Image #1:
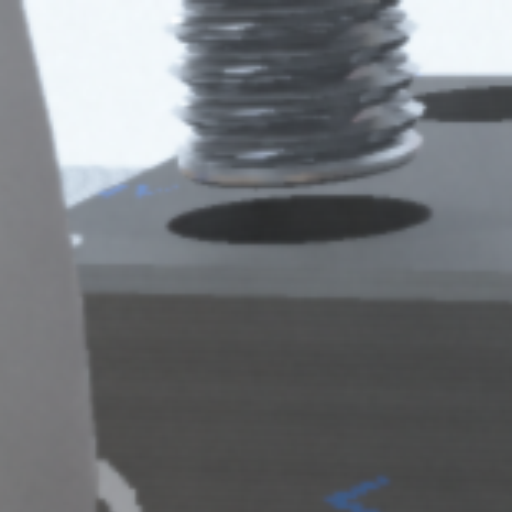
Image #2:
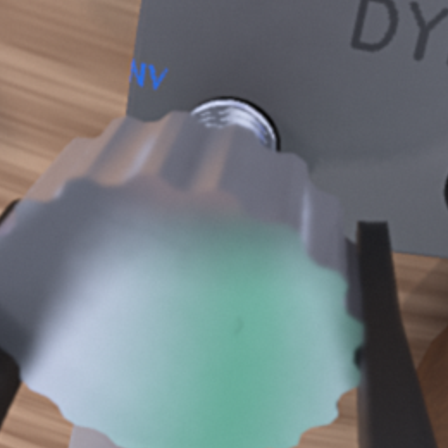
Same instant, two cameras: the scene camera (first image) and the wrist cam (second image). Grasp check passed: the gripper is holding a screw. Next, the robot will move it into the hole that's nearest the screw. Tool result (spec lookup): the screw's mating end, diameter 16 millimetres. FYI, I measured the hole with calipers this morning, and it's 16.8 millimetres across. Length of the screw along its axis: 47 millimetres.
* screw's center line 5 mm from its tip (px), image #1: (294, 83)
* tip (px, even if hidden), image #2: (227, 143)
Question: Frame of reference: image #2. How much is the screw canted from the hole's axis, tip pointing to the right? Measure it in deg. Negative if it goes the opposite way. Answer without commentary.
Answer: 1
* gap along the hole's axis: 3.2 mm
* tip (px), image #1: (300, 163)
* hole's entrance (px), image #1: (299, 218)
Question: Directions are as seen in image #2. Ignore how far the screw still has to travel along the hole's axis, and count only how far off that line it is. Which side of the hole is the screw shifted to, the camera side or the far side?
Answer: The camera side, 1.4 mm.
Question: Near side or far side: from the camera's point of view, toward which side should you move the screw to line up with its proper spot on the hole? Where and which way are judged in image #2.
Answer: Far side
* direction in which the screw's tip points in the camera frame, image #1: [0.10, 0.91, 0.40]
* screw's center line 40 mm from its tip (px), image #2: (177, 300)
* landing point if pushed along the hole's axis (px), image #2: (229, 136)
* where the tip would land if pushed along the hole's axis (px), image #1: (302, 214)
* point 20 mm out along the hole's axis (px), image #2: (215, 201)
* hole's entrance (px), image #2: (230, 144)
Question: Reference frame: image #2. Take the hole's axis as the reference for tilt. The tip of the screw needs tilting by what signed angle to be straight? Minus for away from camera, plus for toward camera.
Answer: -2°
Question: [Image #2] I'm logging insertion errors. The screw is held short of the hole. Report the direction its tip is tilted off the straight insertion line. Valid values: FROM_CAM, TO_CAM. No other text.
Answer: TO_CAM
